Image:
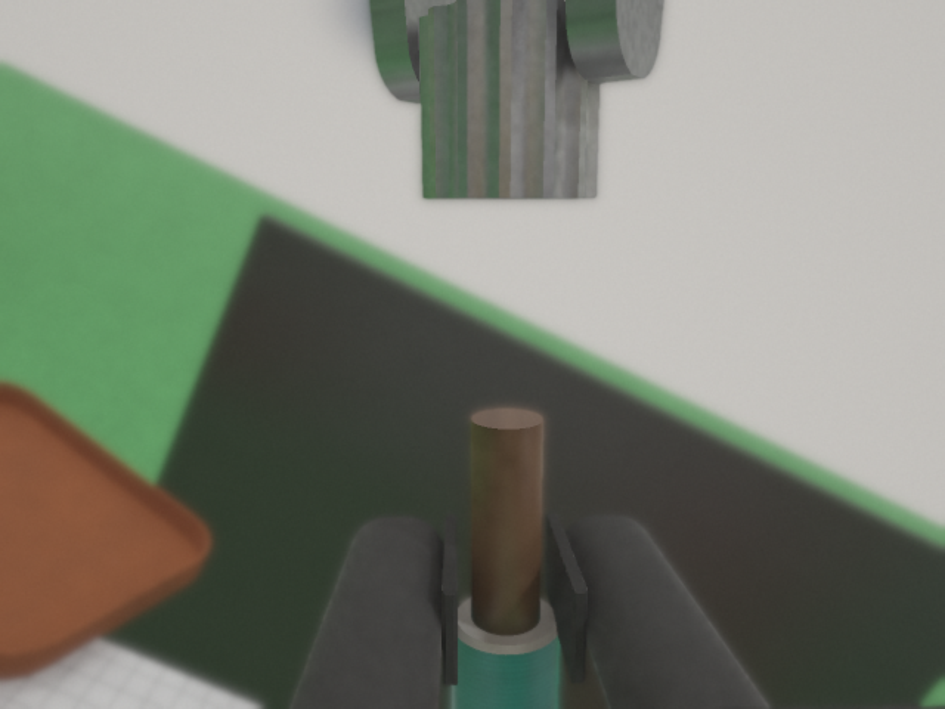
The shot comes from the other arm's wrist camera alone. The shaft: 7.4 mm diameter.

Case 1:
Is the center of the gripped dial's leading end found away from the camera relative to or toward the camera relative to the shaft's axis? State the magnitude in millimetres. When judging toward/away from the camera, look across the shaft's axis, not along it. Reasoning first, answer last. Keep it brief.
Leading end at (509, 199), shaft at (507, 417)
Gap along the axis ≈ 21.5 mm
Pushed straight on, it lands at (507, 417)
Its miss has a component of 0.0 px toward the camera
Scale that way ≈ 2.91 px/mm
Offset = 0.0 / 2.91 = 0.0 mm
So: 0.0 mm
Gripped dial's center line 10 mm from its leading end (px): (510, 87)
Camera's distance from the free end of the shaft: 7.0 cm
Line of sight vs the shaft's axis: 73 degrees
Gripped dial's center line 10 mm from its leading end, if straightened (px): (510, 87)
